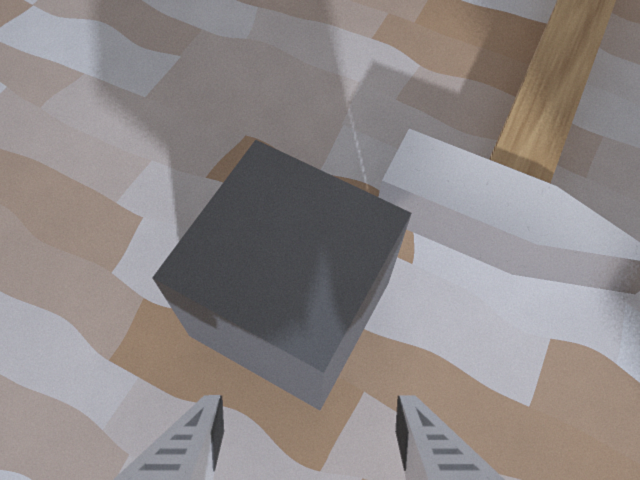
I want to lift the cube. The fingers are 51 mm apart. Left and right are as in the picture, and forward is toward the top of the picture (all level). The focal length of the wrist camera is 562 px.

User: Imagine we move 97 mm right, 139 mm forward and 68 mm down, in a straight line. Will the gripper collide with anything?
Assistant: Yes
